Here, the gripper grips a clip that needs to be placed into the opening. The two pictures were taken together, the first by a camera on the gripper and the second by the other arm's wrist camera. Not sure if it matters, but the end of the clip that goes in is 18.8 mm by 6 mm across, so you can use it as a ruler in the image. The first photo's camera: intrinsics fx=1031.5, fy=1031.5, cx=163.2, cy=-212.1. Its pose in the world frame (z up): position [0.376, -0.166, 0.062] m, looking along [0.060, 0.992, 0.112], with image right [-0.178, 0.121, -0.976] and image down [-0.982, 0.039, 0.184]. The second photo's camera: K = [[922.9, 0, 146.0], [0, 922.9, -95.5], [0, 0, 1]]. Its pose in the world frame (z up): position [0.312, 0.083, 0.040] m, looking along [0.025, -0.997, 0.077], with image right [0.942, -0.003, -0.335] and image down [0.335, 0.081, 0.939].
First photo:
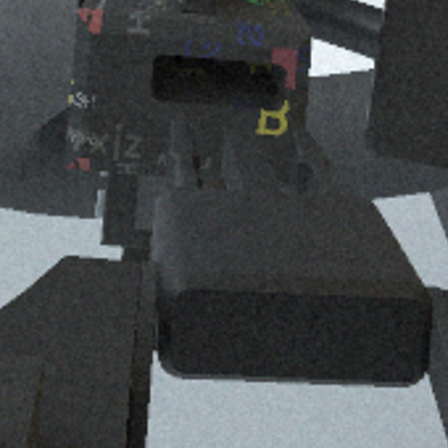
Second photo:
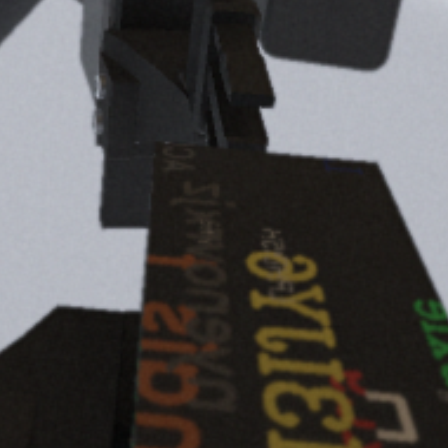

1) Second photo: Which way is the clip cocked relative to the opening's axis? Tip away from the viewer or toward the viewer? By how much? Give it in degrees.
4° away

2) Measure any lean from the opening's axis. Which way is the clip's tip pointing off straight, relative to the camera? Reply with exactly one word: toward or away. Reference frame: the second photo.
away

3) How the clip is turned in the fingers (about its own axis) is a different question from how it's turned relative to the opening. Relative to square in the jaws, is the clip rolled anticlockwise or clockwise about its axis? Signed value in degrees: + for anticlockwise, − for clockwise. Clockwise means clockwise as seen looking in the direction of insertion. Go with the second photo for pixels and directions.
1

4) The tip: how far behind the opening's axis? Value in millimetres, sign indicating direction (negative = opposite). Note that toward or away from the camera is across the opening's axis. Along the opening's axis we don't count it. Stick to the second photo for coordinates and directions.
-2.4

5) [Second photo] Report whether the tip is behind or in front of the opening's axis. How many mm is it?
2.4 mm in front

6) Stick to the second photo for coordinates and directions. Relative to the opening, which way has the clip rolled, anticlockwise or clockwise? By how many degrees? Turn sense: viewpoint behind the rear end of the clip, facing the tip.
1° anticlockwise

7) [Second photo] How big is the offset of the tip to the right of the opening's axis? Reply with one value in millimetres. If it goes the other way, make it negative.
-2.1

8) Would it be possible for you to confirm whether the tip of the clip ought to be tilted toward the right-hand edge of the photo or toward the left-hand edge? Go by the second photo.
It ought to be tilted toward the left-hand edge.

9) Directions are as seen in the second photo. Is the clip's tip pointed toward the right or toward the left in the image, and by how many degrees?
Toward the right, 2°
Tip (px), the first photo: (237, 145)
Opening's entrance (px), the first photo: (218, 82)
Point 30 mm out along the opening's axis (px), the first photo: (227, 140)
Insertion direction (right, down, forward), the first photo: [0.02, 0.06, 1.00]
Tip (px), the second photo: (245, 152)
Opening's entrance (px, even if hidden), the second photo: (282, 260)
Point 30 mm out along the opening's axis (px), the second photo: (259, 141)
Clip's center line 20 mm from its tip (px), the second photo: (229, 86)
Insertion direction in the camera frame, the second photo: [-0.04, 0.18, -0.98]
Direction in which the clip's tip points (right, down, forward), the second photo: [0.02, 0.25, -0.97]
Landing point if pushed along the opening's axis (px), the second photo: (259, 243)
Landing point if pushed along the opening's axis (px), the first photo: (229, 102)
